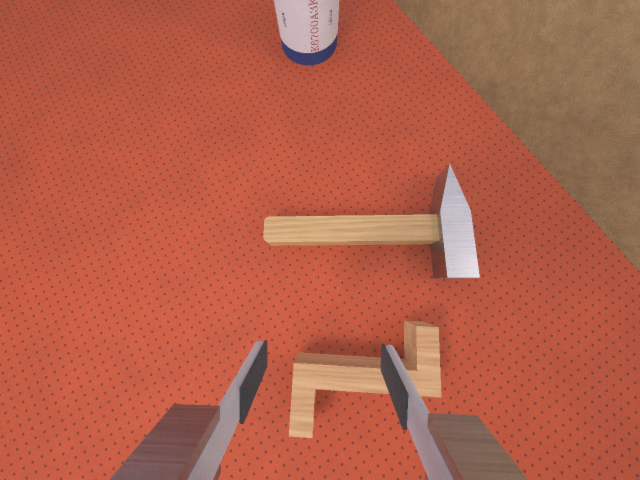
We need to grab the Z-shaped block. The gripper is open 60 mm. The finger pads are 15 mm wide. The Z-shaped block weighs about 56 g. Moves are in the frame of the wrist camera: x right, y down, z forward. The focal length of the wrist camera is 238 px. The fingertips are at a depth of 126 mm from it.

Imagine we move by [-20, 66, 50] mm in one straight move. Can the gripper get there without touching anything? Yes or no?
Yes
